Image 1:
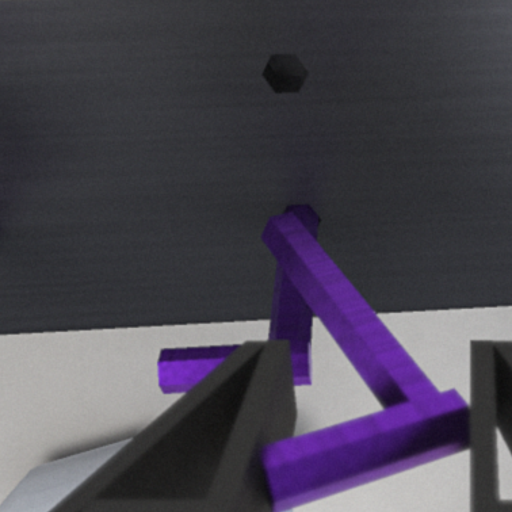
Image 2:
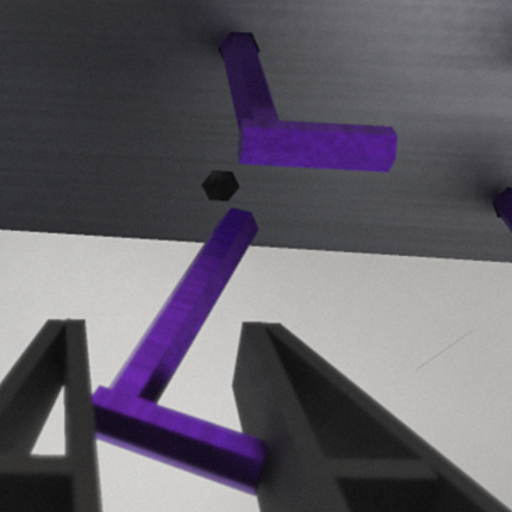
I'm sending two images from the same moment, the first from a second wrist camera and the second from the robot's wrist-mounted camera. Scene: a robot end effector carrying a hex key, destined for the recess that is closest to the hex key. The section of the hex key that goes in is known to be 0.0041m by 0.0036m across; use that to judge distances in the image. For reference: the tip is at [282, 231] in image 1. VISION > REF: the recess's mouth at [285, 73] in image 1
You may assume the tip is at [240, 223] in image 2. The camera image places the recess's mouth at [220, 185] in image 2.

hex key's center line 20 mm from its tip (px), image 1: [365, 339]
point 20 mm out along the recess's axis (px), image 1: [273, 155]
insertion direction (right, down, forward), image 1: [-0.10, -0.52, 0.85]
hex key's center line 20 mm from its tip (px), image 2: [172, 332]
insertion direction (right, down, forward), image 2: [0.11, -0.53, 0.84]
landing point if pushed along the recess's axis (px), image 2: [224, 138]
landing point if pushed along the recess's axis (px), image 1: [293, 131]

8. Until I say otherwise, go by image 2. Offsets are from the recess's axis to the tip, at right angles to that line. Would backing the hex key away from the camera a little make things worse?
No

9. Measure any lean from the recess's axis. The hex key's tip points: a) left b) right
b

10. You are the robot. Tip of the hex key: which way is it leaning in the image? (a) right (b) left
a
